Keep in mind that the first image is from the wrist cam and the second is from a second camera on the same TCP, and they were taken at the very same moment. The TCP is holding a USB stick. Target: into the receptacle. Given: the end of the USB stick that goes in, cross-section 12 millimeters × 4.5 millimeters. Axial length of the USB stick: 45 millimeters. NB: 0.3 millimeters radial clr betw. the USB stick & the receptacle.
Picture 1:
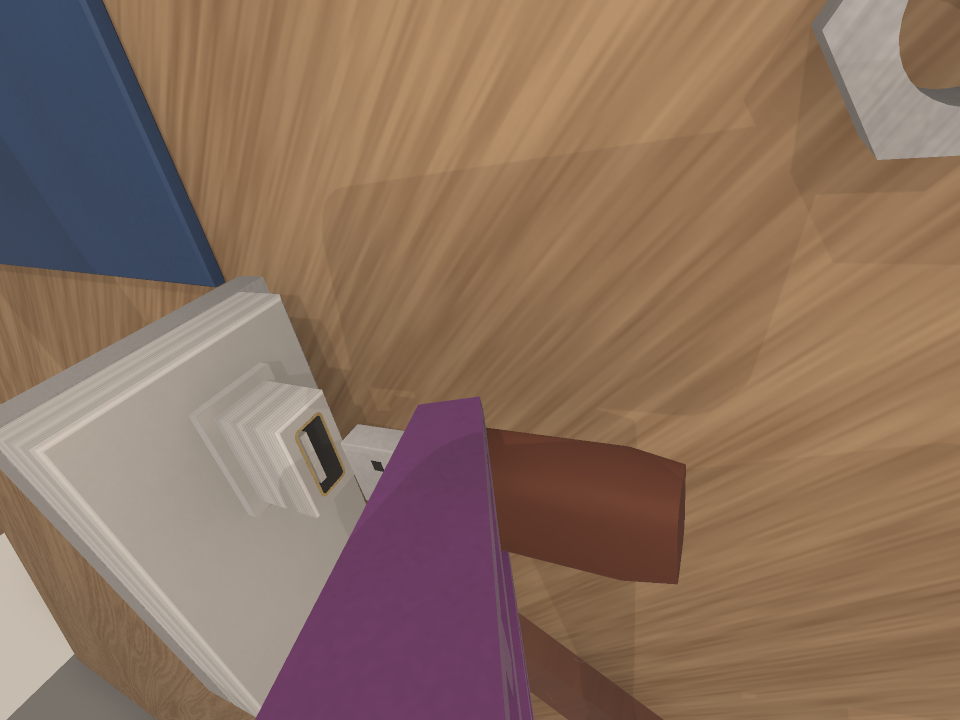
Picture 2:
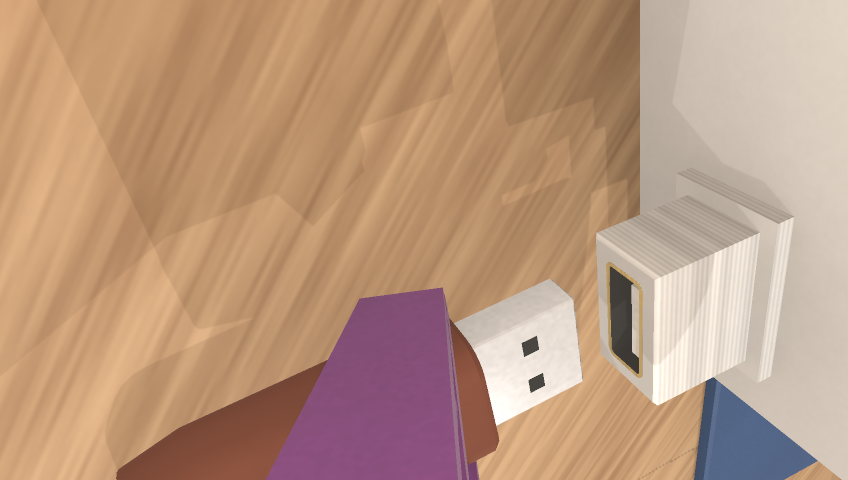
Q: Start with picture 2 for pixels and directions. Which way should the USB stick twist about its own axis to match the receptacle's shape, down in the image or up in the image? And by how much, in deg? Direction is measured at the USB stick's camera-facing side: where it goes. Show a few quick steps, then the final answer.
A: Across its leading end, its midline runs from (556, 319) to (579, 341)
Matched to the receptacle, that would run from (556, 319) to (579, 341)
So it's rolled about 0°
So: 0°
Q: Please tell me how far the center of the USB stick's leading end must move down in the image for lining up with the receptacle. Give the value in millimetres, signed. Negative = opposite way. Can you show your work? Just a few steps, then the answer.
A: Leading end at (567, 330), receptacle at (624, 321)
Gap along the axis ≈ 6.5 mm
Pushed straight in, it lands at (617, 307)
Its miss has a component of 15.3 px up in the image
Scale that way ≈ 9.26 px/mm
Offset = 15.3 / 9.26 = 1.7 mm
So: 1.7
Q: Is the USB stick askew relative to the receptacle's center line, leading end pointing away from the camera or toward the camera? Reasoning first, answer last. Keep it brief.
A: Leading end at (567, 330)
10 mm back along its center line: (487, 370)
If it were straight, that would be at (486, 367)
The difference has a component of 0.9 px away from the camera
At about 2.55 px/mm, that's 0.9 / 2.55 = 0.4 mm
Its tail end leans asin(0.4 / 10) = 2° that way, so its leading end points toward the camera
So: toward
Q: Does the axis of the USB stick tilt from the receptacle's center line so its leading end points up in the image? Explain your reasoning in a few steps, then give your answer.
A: Leading end at (567, 330)
10 mm back along its center line: (487, 370)
If it were straight, that would be at (486, 367)
The difference has a component of 2.6 px down in the image
At about 9.79 px/mm, that's 2.6 / 9.79 = 0.3 mm
Its tail end leans asin(0.3 / 10) = 2° that way, so its leading end points up in the image
So: yes
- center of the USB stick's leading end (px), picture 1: (361, 462)
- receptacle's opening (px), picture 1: (321, 455)
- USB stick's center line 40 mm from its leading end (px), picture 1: (631, 514)
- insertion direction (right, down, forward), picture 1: [-0.90, -0.10, 0.43]
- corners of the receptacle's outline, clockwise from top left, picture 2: (609, 264), (639, 287), (639, 375), (611, 350)
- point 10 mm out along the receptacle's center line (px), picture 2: (547, 357)
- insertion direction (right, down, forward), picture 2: [0.90, -0.35, 0.27]
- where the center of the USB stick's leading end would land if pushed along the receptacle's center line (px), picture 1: (328, 455)
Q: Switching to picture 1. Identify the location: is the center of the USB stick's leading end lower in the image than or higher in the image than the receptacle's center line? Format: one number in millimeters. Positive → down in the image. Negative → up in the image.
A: -0.3
